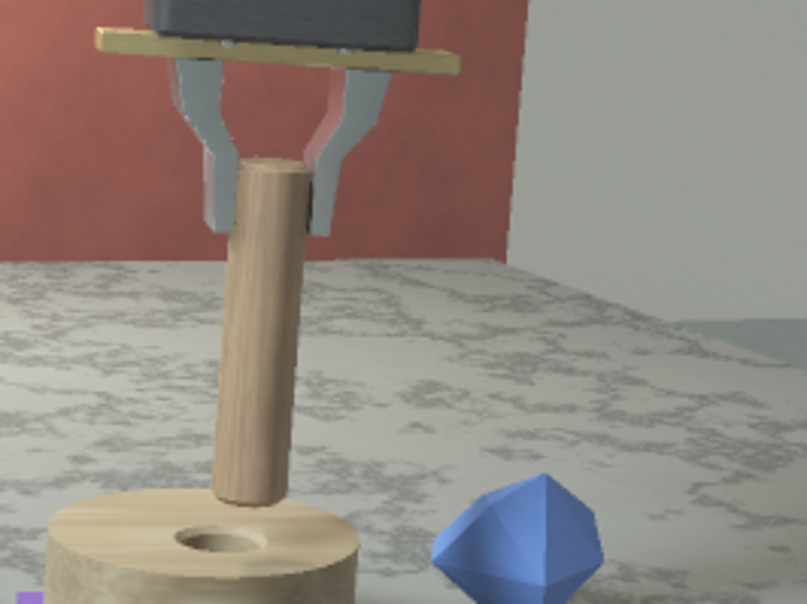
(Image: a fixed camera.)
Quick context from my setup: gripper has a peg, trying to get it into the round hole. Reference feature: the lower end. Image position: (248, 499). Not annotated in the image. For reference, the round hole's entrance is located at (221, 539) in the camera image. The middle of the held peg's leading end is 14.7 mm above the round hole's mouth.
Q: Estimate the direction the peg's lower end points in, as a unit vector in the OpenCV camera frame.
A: [-0.09, 0.99, 0.15]
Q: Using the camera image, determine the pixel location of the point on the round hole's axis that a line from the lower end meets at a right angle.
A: (224, 492)
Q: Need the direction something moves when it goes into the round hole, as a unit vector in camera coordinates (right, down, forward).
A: [-0.09, 0.99, 0.15]
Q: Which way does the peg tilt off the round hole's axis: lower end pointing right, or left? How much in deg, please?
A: 0°
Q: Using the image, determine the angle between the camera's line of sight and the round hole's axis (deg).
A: 73
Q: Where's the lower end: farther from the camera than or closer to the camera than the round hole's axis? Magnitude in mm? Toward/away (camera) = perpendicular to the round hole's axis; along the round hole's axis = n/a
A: Can't tell exactly from this view: probably between 9.0 mm closer and 5.0 mm farther. A closer look or another angle would help.
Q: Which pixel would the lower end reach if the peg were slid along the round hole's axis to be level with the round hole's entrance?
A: (245, 546)
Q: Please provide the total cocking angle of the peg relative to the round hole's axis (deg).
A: 0
